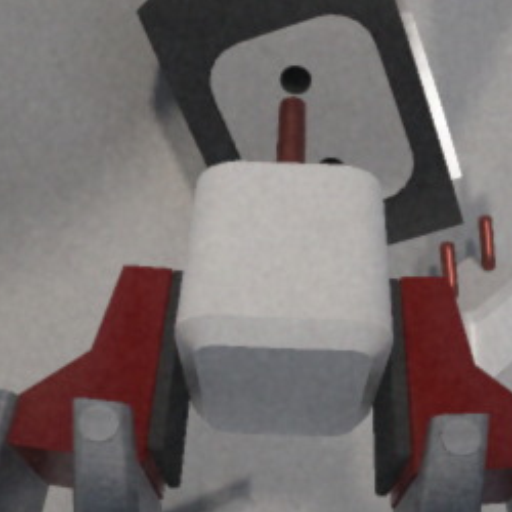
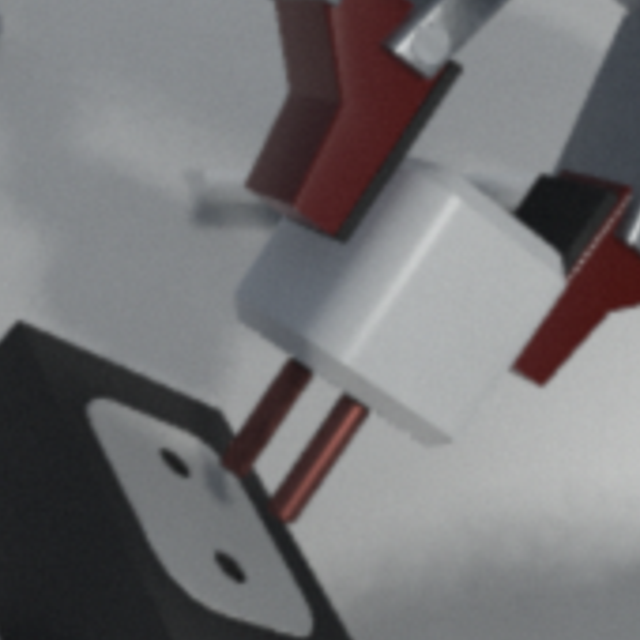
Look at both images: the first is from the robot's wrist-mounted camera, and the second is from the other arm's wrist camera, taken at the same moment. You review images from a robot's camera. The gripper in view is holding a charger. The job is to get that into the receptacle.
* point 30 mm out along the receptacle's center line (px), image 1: [306, 219]
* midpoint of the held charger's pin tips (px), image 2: [253, 493]
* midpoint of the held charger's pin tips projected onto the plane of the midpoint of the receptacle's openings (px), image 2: [221, 524]
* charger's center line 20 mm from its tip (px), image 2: [339, 366]
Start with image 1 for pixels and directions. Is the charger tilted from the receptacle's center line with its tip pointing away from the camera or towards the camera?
towards
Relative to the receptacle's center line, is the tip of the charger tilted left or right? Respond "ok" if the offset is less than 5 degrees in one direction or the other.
ok
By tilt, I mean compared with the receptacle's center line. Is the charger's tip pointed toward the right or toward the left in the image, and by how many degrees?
Toward the left, 3.4°
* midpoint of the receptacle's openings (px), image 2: [201, 513]
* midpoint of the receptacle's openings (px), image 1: [313, 126]
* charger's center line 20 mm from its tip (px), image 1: [287, 239]
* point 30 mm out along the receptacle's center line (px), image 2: [361, 356]
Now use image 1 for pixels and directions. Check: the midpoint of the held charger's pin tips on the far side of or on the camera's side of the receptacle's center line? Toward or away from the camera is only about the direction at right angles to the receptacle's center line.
far side
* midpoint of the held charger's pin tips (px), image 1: [291, 144]
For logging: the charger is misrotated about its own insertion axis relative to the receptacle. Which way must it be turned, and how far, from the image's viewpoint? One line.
counterclockwise 22.7 degrees
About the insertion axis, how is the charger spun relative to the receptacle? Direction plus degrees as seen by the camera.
CW 22.7°
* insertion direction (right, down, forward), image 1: [0.07, -0.38, 0.92]
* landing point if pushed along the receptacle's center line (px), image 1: [293, 129]
